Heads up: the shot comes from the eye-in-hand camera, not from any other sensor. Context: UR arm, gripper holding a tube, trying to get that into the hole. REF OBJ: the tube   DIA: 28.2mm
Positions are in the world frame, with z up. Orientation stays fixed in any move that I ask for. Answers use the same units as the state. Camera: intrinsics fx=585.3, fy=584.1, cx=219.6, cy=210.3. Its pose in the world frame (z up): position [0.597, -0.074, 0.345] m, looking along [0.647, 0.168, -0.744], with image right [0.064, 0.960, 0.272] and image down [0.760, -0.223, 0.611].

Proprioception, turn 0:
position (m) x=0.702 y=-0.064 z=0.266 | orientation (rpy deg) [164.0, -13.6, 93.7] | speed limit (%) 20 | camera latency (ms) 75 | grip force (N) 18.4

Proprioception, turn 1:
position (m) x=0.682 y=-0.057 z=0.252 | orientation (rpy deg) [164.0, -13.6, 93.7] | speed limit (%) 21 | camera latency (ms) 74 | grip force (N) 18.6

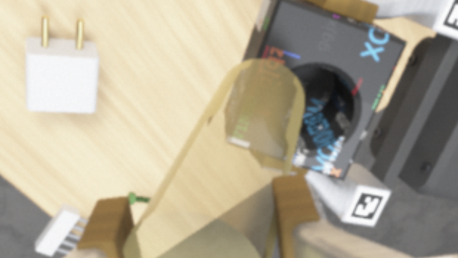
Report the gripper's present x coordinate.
0.682
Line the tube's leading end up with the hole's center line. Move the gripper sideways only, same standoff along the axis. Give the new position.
x=0.689 y=-0.040 z=0.259
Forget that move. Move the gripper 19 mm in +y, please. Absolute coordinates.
x=0.682 y=-0.038 z=0.252
